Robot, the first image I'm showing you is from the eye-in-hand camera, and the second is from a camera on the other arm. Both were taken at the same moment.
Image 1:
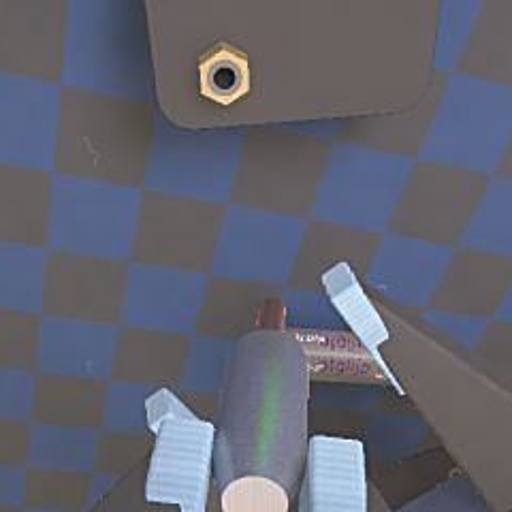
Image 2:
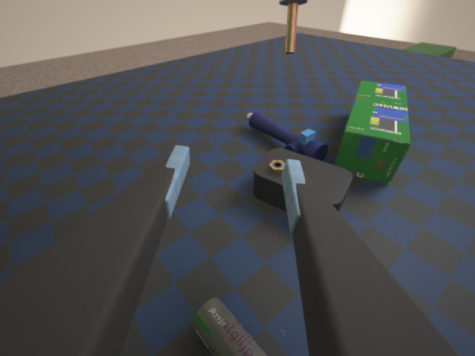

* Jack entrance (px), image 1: (224,78)
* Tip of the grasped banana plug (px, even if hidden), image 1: (272,308)
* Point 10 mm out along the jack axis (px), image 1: (228,104)
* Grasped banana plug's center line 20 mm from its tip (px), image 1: (266,374)
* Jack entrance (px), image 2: (277,164)
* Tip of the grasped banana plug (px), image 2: (289,54)
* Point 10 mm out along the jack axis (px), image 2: (279,151)
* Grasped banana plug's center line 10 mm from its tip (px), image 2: (291,26)
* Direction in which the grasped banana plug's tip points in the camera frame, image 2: [0.01, 0.91, 0.42]
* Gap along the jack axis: 63.6 mm
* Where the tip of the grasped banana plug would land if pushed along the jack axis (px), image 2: (277,169)
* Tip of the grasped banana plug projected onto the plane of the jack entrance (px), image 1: (235,99)

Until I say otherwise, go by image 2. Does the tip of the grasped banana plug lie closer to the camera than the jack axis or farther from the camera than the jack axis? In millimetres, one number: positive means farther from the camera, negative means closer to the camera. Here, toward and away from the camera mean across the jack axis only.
-4.8

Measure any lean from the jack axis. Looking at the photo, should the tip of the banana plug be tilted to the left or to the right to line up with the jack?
To the left.

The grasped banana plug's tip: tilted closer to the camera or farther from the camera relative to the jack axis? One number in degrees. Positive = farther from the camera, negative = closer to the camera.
-16

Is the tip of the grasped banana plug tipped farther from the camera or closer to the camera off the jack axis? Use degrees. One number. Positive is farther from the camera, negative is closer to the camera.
-16

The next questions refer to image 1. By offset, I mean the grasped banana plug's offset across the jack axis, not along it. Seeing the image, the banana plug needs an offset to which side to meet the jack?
The left

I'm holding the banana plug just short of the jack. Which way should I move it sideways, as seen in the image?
Left.
